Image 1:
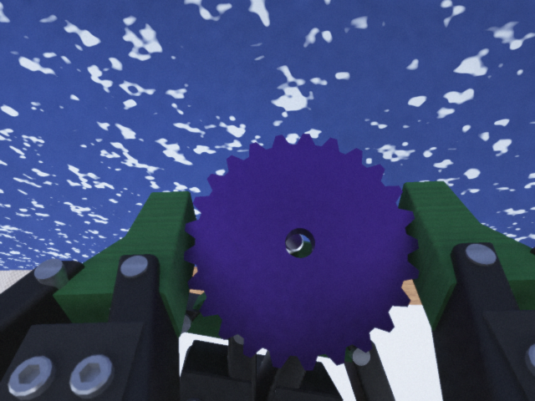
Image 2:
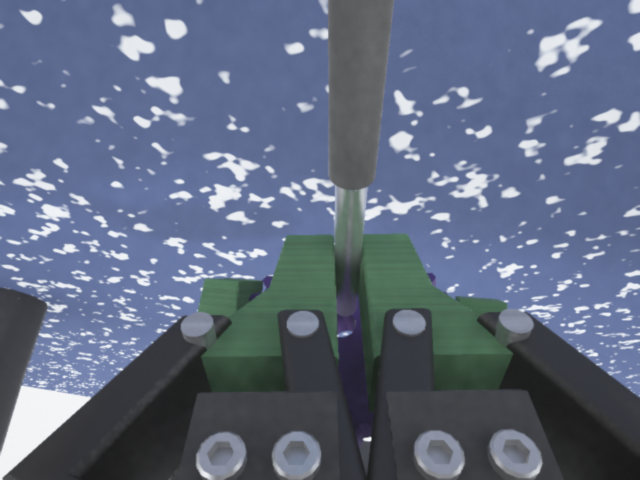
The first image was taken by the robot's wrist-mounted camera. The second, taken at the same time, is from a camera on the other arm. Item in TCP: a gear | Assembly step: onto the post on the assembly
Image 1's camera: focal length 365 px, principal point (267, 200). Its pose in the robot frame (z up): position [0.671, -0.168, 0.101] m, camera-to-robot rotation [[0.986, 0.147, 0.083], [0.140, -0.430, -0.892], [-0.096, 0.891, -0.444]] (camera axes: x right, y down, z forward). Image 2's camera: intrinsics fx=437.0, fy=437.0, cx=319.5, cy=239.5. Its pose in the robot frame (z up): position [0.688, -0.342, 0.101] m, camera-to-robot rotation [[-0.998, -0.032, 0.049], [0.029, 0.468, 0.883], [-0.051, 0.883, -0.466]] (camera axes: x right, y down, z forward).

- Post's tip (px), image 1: (293, 240)
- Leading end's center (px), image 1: (298, 247)
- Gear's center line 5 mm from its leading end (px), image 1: (299, 245)
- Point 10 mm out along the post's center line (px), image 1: (302, 234)
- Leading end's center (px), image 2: (342, 324)
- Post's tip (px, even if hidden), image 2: (345, 307)
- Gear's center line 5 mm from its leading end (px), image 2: (345, 335)
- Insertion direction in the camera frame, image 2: [-0.02, -0.64, -0.77]
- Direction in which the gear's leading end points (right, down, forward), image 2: [-0.17, -0.65, -0.74]
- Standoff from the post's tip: 3.9 mm
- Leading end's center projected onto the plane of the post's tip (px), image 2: (342, 315)
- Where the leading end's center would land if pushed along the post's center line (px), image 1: (295, 249)
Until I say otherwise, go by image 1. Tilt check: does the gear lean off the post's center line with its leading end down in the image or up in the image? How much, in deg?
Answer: 0.0 deg
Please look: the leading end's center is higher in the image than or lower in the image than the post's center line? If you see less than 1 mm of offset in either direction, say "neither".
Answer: Lower
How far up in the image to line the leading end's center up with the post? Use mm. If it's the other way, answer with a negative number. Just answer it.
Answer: 2.1
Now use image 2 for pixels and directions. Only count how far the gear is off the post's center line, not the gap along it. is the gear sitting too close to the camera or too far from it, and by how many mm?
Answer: too close to the camera, 2.0 mm
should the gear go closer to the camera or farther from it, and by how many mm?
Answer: farther from the camera, 2.0 mm
